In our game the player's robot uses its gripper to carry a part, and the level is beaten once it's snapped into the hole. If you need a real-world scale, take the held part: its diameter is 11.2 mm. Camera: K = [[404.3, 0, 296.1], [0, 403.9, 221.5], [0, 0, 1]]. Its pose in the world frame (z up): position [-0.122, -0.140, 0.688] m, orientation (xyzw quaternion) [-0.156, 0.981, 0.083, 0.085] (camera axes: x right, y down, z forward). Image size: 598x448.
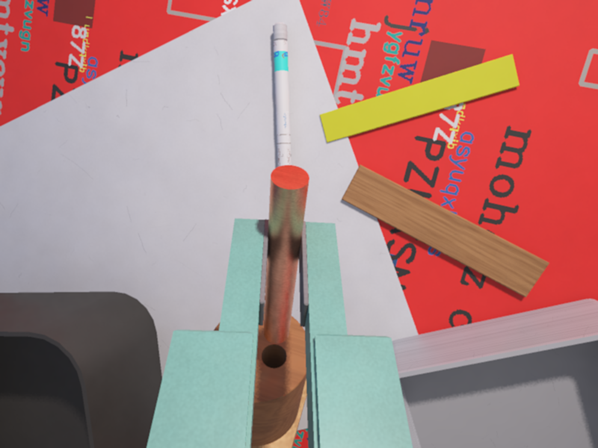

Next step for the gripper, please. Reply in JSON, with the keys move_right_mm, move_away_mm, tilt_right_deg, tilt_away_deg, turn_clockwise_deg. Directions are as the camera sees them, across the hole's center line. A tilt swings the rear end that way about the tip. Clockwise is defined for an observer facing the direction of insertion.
{"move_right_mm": 0.0, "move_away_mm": 0.0, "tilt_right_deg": 0, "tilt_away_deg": -1, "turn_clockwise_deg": 0}

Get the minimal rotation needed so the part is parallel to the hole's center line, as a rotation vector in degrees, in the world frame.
[0, 0, 0]

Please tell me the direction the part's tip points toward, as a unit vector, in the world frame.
[-0.05, 0.82, -0.57]

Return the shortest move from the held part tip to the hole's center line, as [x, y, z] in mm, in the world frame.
[0.0, 0.0, 0.0]

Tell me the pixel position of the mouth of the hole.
(274, 356)

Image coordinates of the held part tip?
(276, 331)

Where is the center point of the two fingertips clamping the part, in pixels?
(284, 232)

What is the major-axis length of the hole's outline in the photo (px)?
25 px

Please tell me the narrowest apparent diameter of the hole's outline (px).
24 px

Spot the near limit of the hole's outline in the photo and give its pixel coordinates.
(272, 368)

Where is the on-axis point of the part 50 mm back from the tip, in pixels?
(282, 258)

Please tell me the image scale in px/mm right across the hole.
2.1

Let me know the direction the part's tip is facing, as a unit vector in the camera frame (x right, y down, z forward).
[-0.08, 0.71, 0.70]

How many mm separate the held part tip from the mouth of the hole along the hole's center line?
23 mm

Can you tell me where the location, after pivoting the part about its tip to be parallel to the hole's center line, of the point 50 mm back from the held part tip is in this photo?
(283, 259)

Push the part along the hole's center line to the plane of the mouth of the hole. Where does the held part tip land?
(274, 356)
